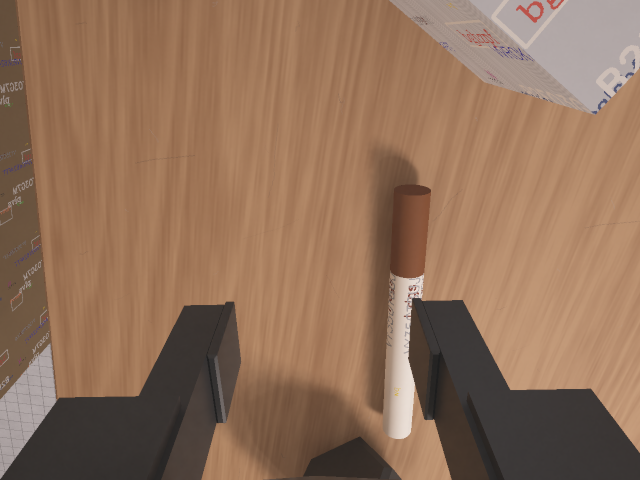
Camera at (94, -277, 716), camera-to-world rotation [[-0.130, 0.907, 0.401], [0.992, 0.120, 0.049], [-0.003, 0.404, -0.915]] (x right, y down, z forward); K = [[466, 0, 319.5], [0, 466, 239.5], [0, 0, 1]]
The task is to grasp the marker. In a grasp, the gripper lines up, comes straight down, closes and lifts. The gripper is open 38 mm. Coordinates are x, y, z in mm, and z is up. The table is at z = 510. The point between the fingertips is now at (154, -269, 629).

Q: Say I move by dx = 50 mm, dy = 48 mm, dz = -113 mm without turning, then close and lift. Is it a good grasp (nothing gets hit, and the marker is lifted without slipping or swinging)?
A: Yes
